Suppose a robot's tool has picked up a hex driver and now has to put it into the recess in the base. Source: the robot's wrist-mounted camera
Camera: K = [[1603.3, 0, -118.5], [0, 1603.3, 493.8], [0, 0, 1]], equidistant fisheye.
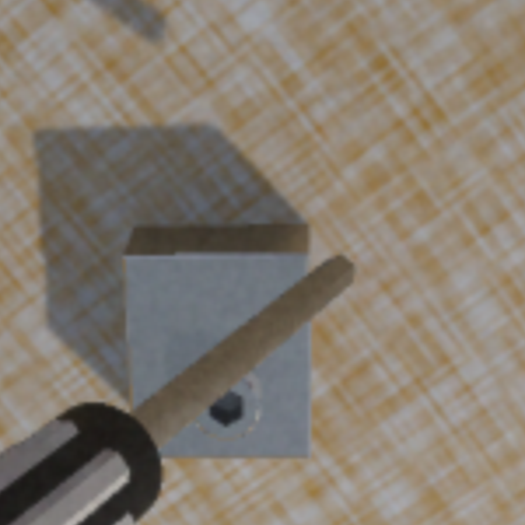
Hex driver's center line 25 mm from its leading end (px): [276, 323]
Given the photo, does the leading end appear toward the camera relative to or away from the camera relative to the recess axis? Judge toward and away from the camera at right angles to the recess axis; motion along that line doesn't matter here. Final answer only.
Toward
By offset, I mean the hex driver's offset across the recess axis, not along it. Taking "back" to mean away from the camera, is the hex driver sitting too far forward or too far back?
too far forward
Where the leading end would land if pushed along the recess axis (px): [339, 255]
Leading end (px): [340, 270]
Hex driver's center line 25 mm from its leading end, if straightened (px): [345, 327]
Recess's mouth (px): [225, 407]
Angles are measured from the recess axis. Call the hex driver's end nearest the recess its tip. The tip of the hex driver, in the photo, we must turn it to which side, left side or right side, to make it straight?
left
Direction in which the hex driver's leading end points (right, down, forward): [0.55, -0.37, 0.75]
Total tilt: 19°
